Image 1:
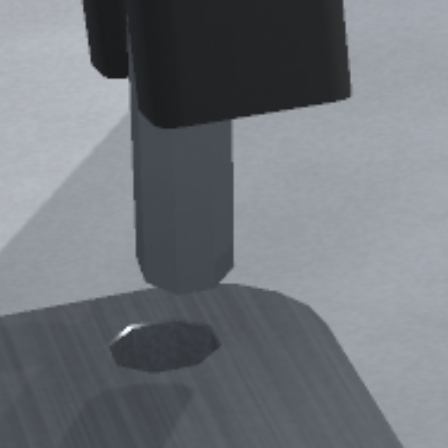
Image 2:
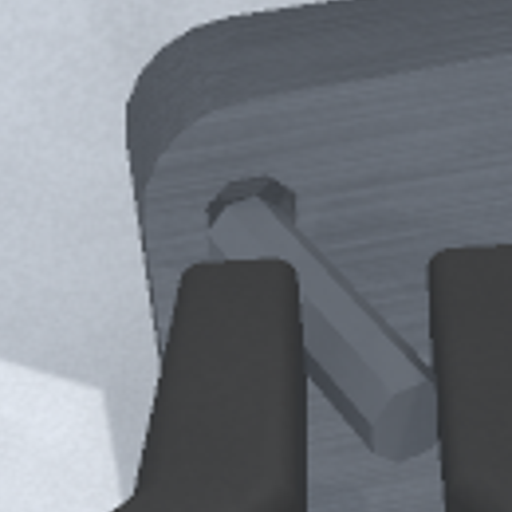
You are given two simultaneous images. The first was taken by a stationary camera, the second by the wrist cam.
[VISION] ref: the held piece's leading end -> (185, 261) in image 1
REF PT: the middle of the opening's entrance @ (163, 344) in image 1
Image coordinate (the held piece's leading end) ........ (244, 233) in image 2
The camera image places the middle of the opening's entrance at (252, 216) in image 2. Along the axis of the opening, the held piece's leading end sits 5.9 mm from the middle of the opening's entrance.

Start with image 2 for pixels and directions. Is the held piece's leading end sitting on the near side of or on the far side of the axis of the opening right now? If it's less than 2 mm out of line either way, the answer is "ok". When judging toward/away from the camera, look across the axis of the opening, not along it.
near side

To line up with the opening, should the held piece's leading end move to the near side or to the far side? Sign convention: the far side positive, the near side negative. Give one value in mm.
2.8

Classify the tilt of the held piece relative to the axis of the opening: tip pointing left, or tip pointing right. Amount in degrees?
left, 17°
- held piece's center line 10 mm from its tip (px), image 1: (182, 162)
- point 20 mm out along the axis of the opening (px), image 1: (137, 104)
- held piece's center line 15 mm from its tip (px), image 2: (327, 326)
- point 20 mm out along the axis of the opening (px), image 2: (294, 356)
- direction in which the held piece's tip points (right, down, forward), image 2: [-0.46, -0.47, 0.75]
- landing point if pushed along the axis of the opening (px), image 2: (233, 195)
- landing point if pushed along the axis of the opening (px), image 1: (192, 330)
